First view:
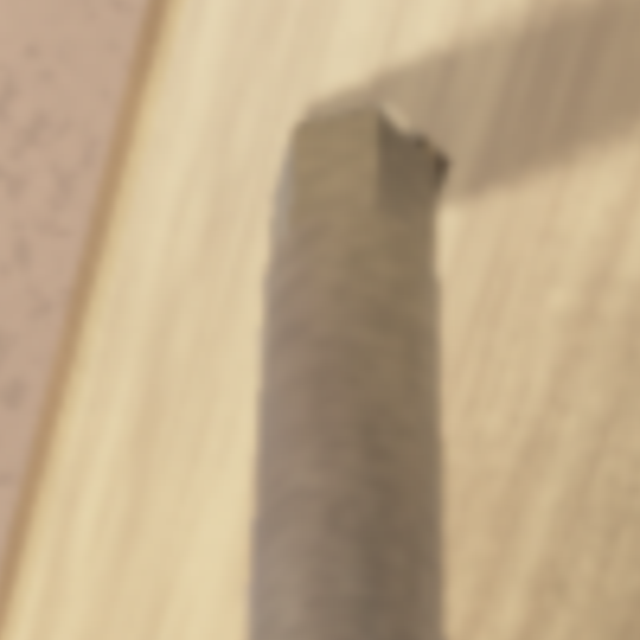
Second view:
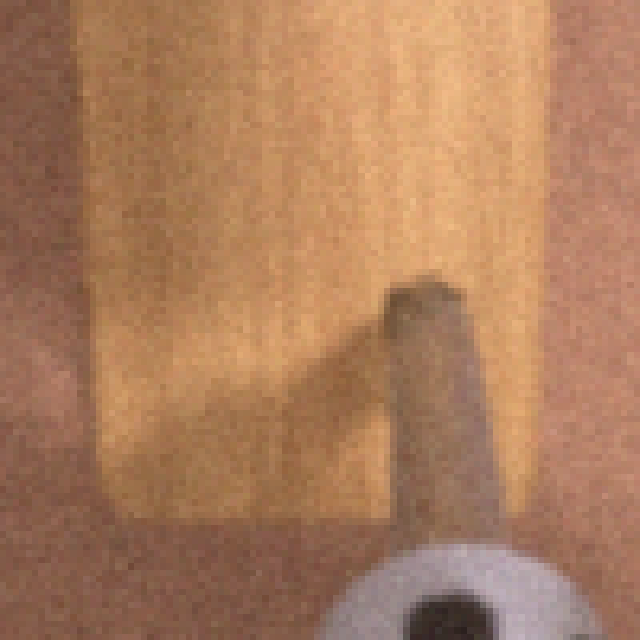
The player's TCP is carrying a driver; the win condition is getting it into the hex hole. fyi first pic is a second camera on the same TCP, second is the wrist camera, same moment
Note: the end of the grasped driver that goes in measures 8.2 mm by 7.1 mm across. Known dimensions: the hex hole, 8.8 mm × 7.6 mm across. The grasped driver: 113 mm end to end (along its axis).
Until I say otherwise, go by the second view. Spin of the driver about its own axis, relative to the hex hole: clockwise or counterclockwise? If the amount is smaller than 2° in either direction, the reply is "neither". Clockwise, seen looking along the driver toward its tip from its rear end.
neither
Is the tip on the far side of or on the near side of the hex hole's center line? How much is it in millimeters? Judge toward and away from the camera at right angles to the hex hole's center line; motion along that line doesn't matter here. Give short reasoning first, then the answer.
The second view: tip at (431, 328), hex hole at (424, 316)
The first view: tip at (353, 175), hex hole at (362, 181)
Let g be the gap along the axis, d the offset away from the second view's camera, and s the offset to the right in the second view
s ≈ 0.6 mm
In the second view it looks 1.2 mm out along the axis: 0.33 g + 0.94 d - 0.01 s = 1.2
In the first view it looks -0.3 mm out along the axis: 0.5 g - 0.85 d - 0.15 s = -0.3
Solving: g = 1.1 mm, d = 0.9 mm
Answer: 0.9 mm to the far side
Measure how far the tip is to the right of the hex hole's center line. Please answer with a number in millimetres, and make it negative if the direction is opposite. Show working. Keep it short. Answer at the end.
Tip at (431, 328), hex hole at (424, 316)
Gap along the axis ≈ 1.2 mm
Pushed straight in, it lands at (431, 324)
Its miss has a component of 6.4 px right
Scale that way ≈ 10.62 px/mm
Offset = 6.4 / 10.62 = 0.6 mm
Answer: 0.6
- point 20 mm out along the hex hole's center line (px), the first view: (359, 412)
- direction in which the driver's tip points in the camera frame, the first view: [0.02, -0.67, 0.75]
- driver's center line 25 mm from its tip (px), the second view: (440, 435)
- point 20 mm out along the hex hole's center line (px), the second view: (430, 396)
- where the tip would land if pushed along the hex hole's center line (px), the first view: (353, 163)
